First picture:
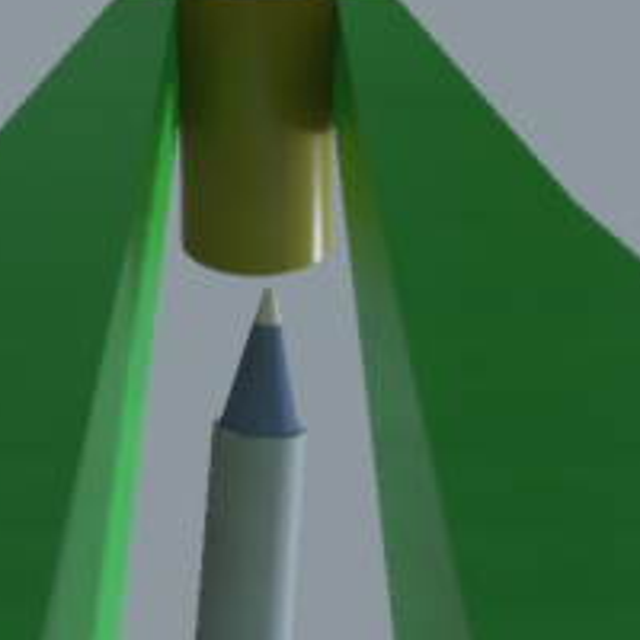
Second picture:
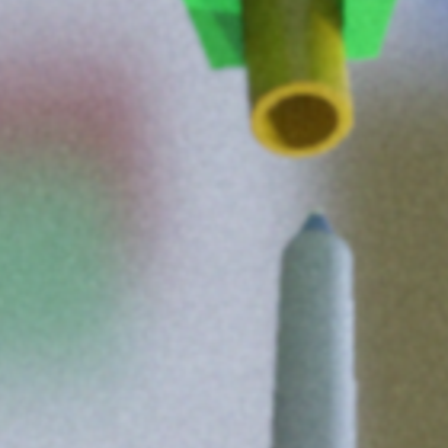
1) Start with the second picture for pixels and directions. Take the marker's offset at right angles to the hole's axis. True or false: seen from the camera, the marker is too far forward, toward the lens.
False
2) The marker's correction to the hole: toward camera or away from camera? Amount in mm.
Toward camera, 11 mm.
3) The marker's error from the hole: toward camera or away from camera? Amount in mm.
Away from camera, 11 mm.
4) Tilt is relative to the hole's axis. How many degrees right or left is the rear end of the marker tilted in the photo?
4° left.
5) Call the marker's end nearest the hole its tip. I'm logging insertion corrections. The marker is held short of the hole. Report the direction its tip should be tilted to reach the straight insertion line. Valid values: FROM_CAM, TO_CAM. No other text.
TO_CAM
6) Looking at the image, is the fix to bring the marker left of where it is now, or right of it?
The fix is to bring it left.
